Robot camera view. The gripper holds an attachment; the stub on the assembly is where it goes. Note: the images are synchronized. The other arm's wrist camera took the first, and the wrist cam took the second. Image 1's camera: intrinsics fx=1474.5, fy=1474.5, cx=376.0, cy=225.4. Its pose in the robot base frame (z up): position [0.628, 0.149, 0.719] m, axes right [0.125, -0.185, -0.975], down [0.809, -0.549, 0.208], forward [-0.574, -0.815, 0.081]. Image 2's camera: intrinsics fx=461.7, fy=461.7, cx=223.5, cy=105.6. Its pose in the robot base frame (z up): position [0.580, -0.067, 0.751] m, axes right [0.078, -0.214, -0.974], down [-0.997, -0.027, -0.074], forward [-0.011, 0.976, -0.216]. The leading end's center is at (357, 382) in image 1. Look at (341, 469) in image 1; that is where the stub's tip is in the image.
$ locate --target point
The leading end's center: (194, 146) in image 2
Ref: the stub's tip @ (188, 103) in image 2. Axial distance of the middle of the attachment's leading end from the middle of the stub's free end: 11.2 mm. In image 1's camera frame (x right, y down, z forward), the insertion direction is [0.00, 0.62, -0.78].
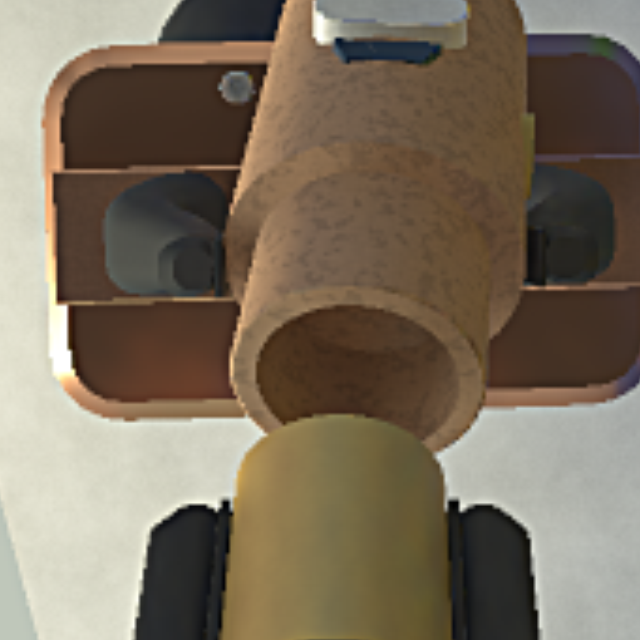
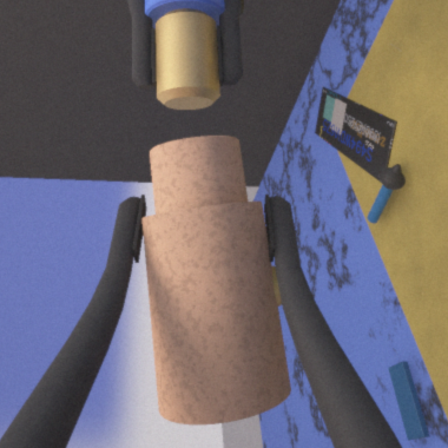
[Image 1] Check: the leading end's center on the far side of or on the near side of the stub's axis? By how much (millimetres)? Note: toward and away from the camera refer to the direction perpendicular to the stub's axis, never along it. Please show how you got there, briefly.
Image 1: leading end at (357, 382), stub at (341, 469)
Image 2: leading end at (194, 146), stub at (188, 103)
Let g be the gap along the axis, d the offset away from image 1's camera, and s the offset to the right in image 1
s ≈ 1.2 mm
In image 1 it looks 7.2 mm out along the axis: 0.74 g - 0.67 d = 7.2
In image 2 it looks 10.3 mm out along the axis: 0.96 g - 0.27 d - 0.02 s = 10.3
Solving: g = 11.2 mm, d = 1.6 mm
=> Far side, 1.6 mm

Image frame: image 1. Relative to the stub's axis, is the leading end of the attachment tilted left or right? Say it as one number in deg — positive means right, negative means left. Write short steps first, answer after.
Leading end at (357, 382)
50 mm back along its center line: (400, 62)
If it were straight, that would be at (361, 61)
The difference has a component of 38.1 px right
At about 9.13 px/mm, that's 38.1 / 9.13 = 4.2 mm
Its rear end leans asin(4.2 / 50) = 5° that way, so its leading end points left
=> -5

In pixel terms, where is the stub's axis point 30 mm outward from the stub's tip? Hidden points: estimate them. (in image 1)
(347, 225)

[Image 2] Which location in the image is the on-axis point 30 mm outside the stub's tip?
(193, 227)

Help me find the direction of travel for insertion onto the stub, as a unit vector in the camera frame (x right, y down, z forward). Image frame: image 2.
[-0.05, -0.96, 0.27]

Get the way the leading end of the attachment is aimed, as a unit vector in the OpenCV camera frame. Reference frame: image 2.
[-0.14, -0.95, 0.27]

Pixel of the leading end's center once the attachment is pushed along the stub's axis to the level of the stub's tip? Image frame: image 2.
(192, 101)

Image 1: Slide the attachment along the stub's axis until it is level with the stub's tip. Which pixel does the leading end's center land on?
(355, 484)

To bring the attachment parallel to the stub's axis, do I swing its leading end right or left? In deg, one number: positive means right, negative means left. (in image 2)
5

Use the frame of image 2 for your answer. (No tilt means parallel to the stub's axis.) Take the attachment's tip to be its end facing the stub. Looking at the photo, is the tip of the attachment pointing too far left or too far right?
It's pointing too far left.
